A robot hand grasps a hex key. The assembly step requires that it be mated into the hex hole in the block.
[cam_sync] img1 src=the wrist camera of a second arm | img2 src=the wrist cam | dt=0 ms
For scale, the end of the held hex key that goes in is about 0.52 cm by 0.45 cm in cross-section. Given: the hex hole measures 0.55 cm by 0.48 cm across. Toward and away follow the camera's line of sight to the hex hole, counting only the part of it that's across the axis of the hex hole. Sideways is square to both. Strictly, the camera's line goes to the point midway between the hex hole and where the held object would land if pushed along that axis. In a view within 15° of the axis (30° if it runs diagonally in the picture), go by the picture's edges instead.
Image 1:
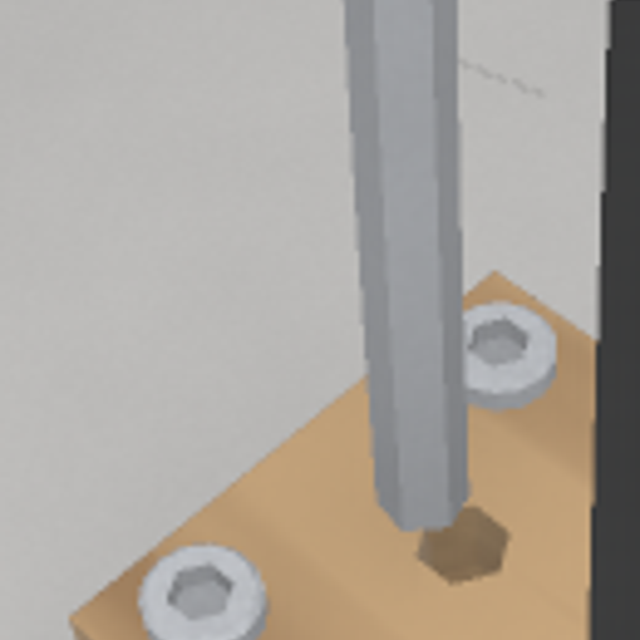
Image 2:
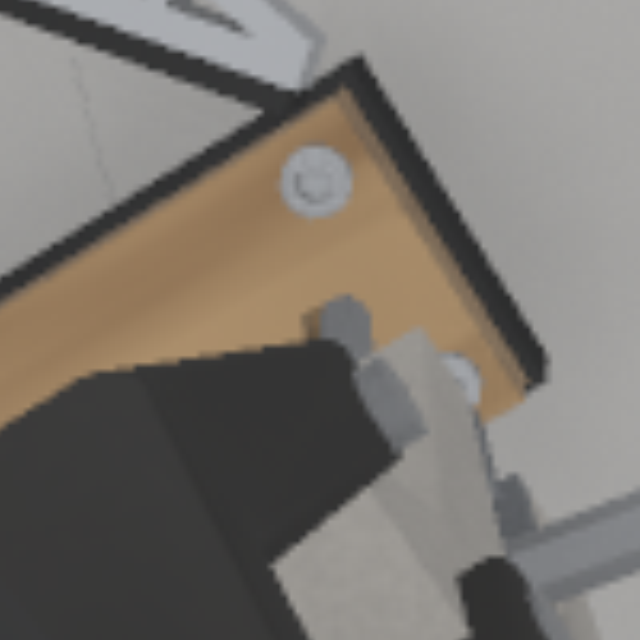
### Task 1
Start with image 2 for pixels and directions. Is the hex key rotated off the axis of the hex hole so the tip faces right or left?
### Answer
left

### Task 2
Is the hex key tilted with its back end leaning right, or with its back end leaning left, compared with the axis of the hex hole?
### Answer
right

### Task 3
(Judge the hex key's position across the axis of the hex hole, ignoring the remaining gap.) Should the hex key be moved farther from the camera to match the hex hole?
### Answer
Yes

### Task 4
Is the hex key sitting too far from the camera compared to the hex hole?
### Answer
No
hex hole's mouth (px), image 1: [463, 544]
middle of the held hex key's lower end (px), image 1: [423, 503]
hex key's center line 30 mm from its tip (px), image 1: [402, 53]
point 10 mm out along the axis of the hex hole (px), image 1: [456, 437]
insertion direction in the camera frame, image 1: [-0.05, 0.70, 0.71]
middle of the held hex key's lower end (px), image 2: [344, 317]
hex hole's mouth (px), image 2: [326, 329]
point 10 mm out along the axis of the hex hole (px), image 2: [313, 357]
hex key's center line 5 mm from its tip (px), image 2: [345, 333]
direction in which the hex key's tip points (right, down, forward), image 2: [-0.05, -0.38, 0.92]
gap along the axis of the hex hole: 1.9 mm
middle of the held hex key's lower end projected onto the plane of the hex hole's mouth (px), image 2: [346, 312]
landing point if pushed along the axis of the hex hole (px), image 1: [424, 523]
